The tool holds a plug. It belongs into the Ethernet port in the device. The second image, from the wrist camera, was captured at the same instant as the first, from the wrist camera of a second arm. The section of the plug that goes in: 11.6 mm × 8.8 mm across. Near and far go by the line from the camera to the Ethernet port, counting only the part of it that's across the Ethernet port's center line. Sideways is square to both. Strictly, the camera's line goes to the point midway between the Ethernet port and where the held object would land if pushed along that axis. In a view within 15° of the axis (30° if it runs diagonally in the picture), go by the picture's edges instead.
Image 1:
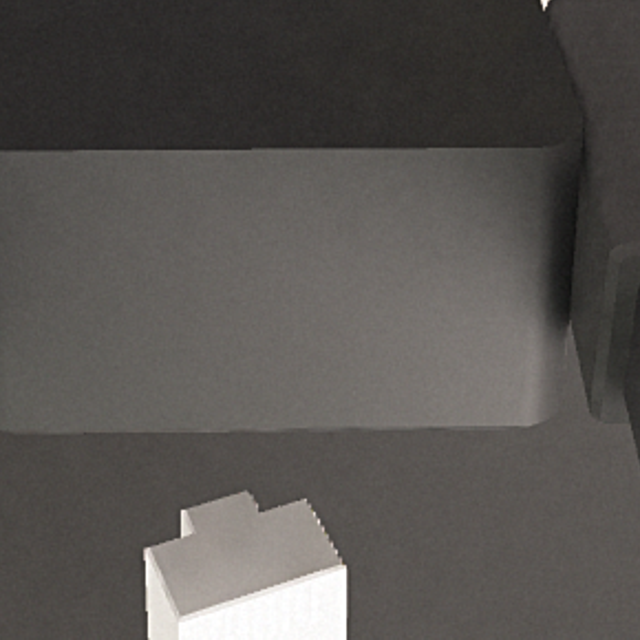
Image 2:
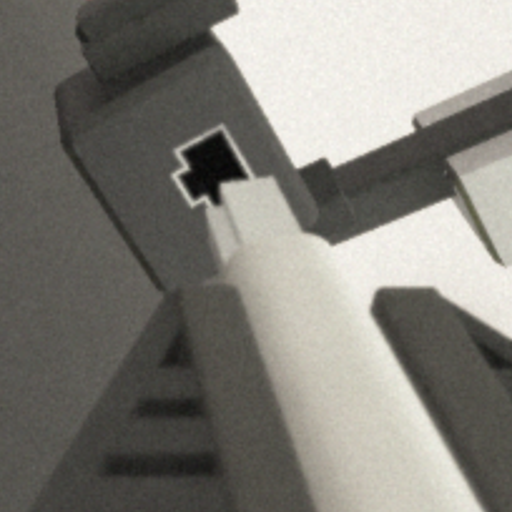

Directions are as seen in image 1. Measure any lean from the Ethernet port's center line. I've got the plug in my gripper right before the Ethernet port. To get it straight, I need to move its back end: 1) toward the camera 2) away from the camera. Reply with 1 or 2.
1
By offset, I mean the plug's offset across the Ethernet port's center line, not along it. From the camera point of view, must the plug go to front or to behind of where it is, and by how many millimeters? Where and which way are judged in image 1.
To behind, 1 mm
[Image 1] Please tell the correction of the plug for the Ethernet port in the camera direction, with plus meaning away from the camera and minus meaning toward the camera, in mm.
+1 mm
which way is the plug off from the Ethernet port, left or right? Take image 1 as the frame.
left
